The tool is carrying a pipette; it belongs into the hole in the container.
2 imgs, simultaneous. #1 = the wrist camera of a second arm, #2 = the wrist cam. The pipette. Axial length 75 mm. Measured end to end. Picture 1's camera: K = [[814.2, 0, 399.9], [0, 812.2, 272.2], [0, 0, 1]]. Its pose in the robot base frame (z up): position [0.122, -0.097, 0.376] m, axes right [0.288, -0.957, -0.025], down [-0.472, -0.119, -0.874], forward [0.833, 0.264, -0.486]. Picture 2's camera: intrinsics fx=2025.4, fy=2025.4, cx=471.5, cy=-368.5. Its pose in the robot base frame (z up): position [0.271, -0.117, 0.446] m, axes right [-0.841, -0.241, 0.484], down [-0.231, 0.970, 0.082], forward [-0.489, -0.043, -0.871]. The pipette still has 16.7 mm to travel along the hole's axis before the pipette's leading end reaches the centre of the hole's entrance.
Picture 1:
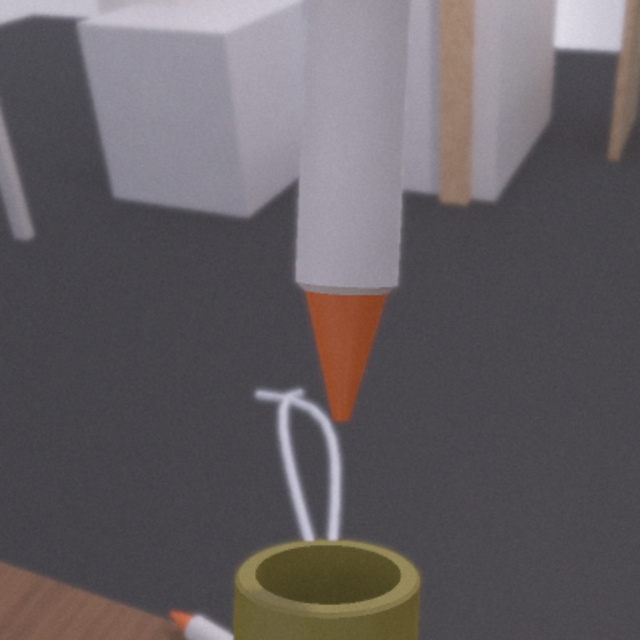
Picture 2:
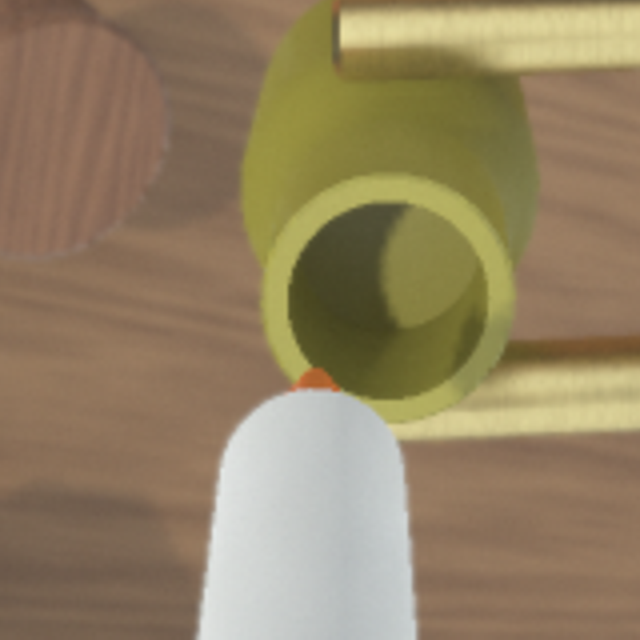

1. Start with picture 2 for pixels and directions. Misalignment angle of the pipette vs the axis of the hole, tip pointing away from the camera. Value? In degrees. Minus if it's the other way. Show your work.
If it were straight, the pipette would be seen about 22° from end-on
It's seen about 22° from end-on
Its tail end leans 22 - 22 = 0°
Answer: 0

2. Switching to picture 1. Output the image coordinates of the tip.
(340,419)

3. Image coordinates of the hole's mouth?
(328,572)

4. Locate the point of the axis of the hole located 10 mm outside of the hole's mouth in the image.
(332,486)

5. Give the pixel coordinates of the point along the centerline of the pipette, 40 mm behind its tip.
(355,85)

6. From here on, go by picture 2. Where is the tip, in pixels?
(315,380)

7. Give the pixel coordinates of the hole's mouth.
(388,300)

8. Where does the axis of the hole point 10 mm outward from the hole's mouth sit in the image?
(387,347)

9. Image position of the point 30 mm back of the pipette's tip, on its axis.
(309,578)

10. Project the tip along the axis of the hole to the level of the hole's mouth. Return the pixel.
(323,299)

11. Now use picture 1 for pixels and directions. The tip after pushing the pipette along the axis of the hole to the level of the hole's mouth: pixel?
(335,554)

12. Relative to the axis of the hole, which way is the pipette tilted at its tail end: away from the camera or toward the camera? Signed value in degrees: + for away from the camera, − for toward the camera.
-2
